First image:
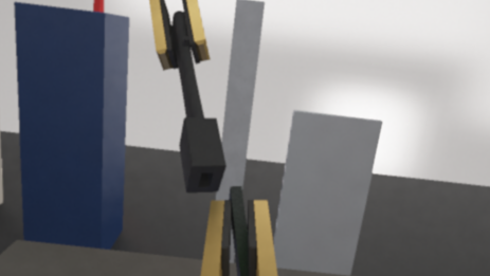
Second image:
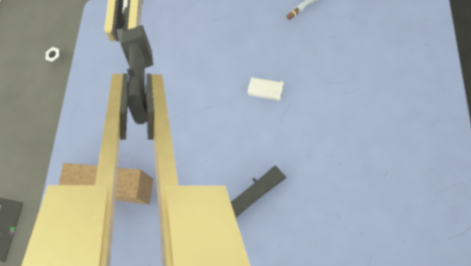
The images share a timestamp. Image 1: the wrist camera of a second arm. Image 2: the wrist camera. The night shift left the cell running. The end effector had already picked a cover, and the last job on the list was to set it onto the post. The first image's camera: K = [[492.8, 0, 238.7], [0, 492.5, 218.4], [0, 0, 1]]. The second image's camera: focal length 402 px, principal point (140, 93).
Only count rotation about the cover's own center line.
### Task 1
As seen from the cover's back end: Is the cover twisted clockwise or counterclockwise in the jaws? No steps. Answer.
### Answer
counterclockwise

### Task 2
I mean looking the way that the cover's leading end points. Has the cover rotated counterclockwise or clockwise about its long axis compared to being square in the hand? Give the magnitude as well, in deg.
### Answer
counterclockwise, 20°

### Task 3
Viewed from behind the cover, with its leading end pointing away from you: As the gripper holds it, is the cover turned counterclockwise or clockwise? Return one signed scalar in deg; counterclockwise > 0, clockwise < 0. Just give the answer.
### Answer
20

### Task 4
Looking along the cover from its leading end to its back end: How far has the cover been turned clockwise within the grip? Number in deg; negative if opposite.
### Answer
20
